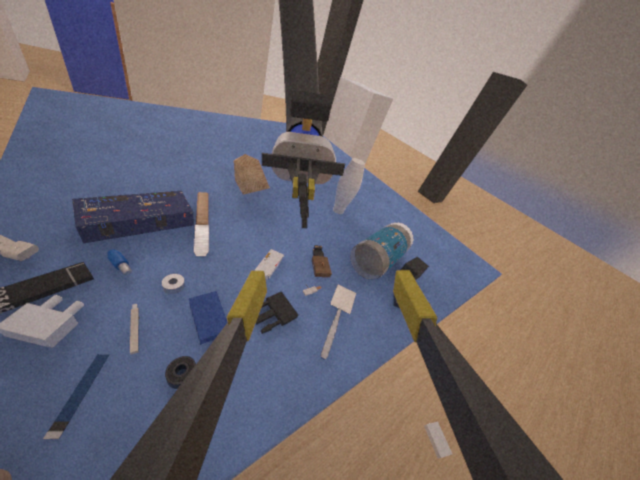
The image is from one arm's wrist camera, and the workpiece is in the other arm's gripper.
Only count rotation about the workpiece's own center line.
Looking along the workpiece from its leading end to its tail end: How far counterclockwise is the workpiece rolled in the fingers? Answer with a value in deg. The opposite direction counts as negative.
10
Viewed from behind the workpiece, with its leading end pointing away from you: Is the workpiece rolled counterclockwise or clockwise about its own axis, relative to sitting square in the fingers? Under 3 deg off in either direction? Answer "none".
clockwise
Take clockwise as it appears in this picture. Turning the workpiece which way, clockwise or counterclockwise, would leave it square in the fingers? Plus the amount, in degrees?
10 deg clockwise
